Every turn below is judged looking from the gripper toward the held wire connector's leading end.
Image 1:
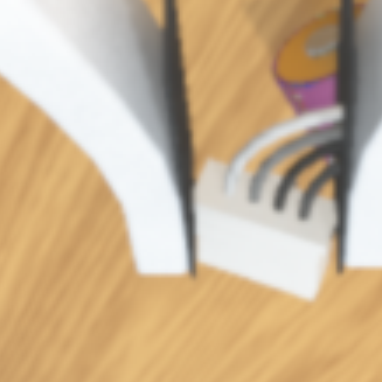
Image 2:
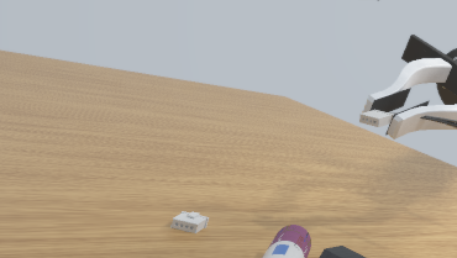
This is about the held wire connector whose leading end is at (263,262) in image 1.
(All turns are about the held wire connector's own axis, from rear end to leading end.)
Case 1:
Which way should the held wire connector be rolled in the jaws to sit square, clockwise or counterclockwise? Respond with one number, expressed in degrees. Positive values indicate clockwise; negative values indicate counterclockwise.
-22.0
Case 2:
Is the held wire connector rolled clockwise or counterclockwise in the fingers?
Clockwise
